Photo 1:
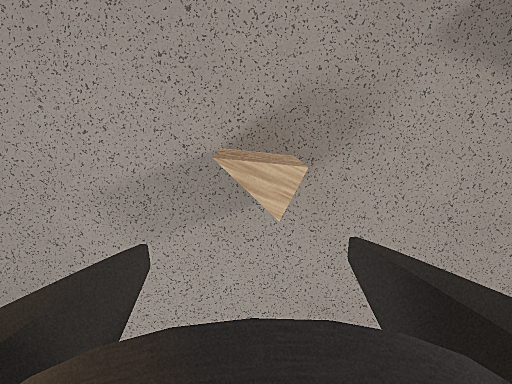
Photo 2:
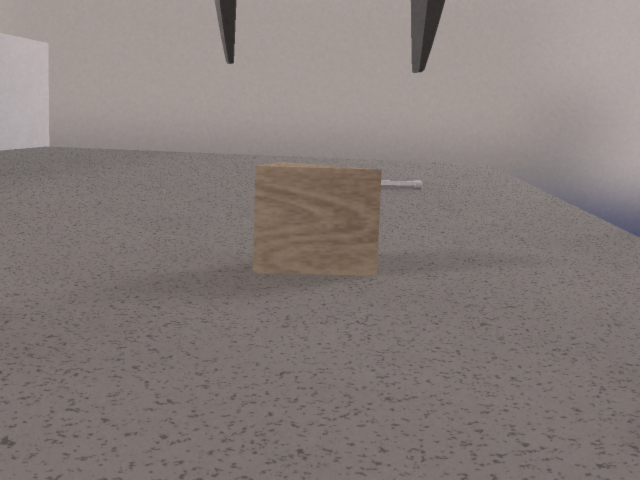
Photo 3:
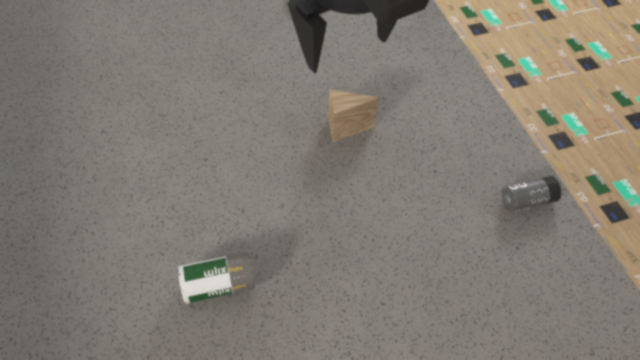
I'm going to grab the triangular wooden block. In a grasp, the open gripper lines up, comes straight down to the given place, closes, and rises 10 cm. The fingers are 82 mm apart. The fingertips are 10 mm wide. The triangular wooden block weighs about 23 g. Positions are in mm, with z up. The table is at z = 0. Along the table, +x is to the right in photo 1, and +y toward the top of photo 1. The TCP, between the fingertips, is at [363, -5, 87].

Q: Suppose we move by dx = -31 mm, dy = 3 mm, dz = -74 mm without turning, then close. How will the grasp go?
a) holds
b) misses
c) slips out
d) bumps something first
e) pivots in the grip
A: d

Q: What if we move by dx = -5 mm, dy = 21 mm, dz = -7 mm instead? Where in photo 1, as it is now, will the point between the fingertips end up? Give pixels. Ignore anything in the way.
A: [236, 196]
